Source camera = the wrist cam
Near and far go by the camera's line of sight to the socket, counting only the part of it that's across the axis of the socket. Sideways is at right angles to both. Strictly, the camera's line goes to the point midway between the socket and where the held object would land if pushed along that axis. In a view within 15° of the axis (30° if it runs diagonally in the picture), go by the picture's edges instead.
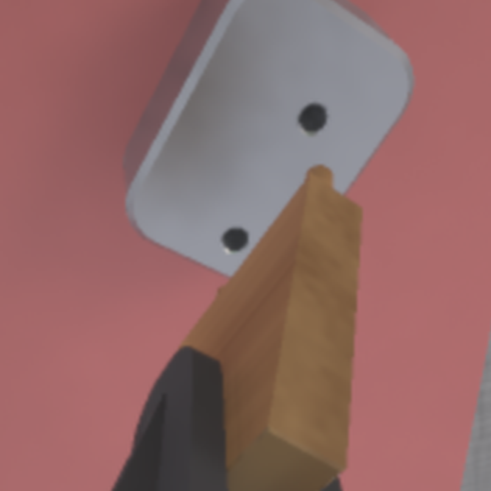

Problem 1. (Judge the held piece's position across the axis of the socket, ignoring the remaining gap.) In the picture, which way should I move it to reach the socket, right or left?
right
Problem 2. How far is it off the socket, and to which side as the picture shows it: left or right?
4.0 mm to the left
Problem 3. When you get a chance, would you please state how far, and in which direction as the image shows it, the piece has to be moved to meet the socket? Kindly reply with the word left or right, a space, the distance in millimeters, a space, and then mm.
right 4.0 mm
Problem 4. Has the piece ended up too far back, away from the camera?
No
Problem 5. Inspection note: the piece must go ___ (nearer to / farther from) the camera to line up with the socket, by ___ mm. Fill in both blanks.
Farther from, 2.9 mm
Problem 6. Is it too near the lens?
Yes
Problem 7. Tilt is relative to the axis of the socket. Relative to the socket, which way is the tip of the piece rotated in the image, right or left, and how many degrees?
Right, 16 degrees
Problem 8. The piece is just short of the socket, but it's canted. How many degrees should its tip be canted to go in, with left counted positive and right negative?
+16°
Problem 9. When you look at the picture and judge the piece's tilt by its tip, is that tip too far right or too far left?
The tip is too far right.
